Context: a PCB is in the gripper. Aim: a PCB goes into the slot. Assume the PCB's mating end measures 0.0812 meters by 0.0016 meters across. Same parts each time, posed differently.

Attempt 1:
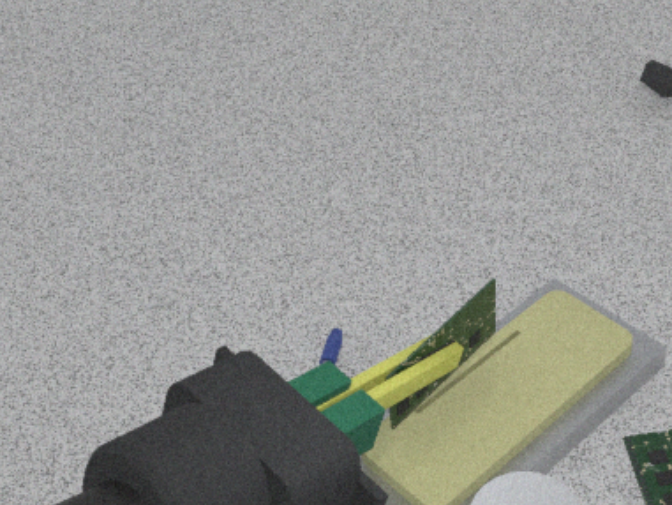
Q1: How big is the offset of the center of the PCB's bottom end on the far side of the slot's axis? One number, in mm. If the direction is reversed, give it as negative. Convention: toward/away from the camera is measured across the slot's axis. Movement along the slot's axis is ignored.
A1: -13.1
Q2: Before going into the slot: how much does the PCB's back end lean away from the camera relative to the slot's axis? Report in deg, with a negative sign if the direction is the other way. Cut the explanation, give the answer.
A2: -12
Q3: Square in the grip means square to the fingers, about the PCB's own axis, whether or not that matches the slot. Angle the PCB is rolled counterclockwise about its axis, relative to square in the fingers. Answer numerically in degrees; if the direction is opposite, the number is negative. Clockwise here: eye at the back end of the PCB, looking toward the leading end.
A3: 0
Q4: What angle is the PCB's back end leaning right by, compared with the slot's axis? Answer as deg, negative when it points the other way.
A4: 0
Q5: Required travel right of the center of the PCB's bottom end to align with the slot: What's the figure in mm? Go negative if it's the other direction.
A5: 13.9
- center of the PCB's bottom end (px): [444, 379]
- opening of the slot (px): [469, 370]
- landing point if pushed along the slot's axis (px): [445, 389]

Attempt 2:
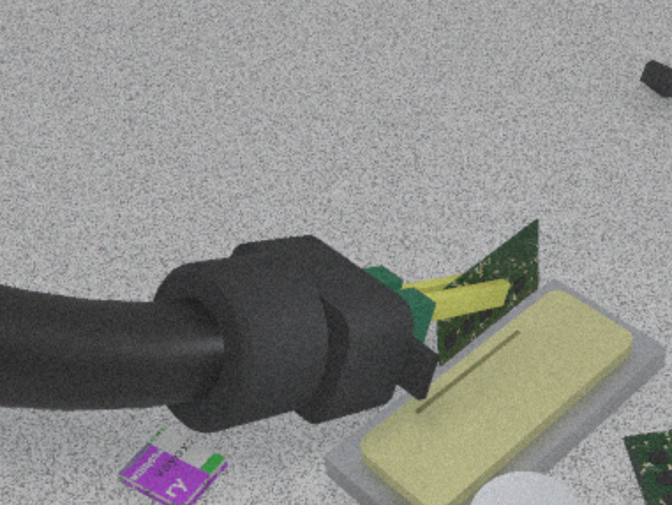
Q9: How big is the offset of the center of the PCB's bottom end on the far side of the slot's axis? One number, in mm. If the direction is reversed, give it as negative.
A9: 12.2
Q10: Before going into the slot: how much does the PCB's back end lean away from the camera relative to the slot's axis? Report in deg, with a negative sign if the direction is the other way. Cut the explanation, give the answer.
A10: 0
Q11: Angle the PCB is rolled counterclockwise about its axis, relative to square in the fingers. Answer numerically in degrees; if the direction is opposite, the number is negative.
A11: 1
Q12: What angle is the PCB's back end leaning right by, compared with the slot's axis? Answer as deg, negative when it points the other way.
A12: 0
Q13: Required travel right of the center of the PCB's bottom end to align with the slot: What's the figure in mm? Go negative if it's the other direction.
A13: -12.5
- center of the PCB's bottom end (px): [490, 325]
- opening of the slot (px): [469, 370]
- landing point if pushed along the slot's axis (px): [491, 353]

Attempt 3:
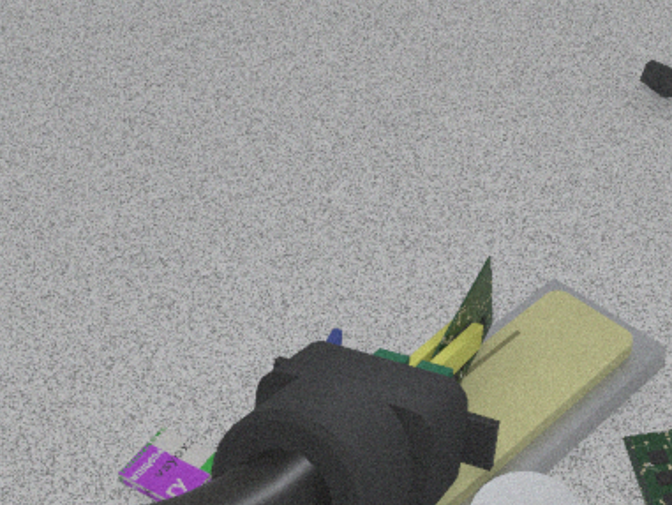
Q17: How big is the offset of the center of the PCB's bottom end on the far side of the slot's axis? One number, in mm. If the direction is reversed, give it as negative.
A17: -2.4
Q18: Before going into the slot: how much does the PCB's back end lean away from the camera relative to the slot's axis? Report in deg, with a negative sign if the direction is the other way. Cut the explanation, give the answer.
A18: 0
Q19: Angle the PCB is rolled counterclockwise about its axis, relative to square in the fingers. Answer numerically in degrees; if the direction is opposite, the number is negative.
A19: 0
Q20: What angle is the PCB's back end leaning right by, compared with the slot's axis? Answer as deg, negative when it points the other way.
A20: 0
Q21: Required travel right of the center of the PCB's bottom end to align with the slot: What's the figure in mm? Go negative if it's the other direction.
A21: 2.2
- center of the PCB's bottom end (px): [465, 372]
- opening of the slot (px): [469, 370]
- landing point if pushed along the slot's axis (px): [465, 373]

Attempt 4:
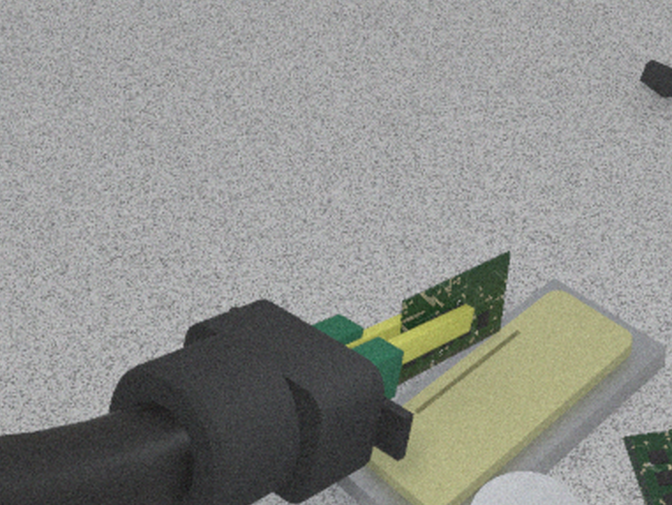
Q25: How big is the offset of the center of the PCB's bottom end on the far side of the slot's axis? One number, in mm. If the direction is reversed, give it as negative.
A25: -9.8
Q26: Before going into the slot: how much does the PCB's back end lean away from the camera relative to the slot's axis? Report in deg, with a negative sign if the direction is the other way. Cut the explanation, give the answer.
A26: 11
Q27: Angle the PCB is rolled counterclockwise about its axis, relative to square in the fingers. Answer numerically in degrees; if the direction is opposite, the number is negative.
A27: -6
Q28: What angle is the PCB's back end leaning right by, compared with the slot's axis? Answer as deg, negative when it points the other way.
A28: 8
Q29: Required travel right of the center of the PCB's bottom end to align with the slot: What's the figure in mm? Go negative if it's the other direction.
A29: 10.8
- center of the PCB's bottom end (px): [449, 357]
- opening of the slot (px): [469, 370]
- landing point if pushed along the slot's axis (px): [450, 384]

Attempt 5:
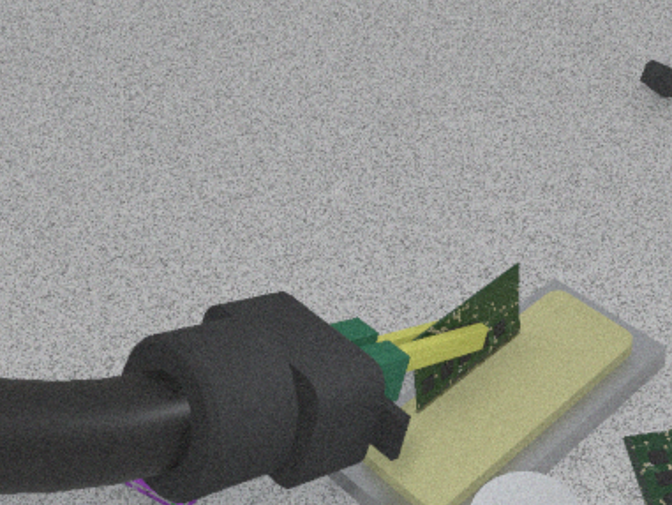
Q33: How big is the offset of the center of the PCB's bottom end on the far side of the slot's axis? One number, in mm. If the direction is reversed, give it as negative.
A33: -0.2
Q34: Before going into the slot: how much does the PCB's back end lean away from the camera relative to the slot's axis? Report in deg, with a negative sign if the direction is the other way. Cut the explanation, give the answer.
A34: 0
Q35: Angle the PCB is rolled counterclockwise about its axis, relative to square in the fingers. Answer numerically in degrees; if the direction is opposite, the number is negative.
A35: 0
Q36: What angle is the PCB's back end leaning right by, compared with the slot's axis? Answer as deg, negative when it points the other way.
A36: 0
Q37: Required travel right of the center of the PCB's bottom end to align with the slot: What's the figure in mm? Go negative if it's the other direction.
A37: -0.3
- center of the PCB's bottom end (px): [470, 368]
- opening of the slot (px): [469, 370]
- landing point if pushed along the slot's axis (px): [470, 370]

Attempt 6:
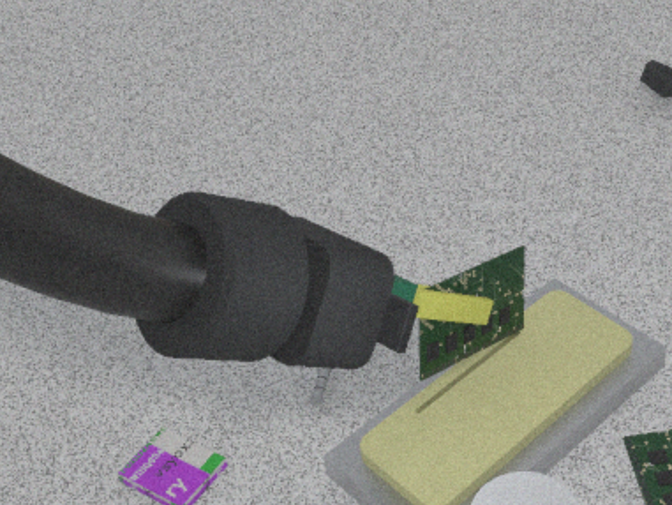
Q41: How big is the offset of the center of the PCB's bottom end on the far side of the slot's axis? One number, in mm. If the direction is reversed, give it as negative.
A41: 1.5
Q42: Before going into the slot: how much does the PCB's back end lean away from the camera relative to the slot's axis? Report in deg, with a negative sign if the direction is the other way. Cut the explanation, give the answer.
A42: 17
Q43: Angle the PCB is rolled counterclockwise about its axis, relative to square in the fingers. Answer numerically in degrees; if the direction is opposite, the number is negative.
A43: 0
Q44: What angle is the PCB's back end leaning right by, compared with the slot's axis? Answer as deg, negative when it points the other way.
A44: 2
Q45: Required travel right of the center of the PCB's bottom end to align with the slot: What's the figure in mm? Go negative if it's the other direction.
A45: -2.9
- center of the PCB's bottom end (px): [474, 353]
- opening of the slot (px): [469, 370]
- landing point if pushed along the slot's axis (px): [474, 368]

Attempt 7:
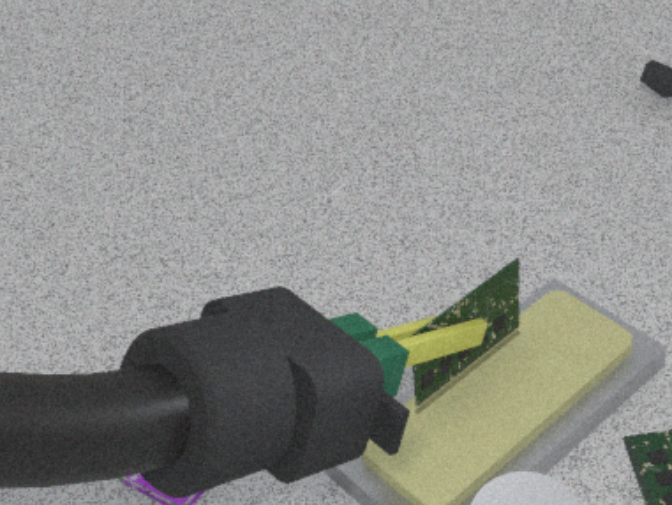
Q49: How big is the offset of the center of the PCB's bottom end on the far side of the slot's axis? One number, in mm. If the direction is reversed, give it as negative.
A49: 0.0
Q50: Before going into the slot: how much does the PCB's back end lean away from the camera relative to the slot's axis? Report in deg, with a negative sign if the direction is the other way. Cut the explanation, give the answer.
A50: 0
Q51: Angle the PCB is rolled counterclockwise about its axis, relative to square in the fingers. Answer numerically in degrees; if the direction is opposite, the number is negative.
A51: 0
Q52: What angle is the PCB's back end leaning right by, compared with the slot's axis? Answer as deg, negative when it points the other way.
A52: 0
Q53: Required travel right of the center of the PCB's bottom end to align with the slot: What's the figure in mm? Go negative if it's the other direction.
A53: 0.0
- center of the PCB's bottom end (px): [469, 364]
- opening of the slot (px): [469, 370]
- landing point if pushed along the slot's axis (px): [469, 370]
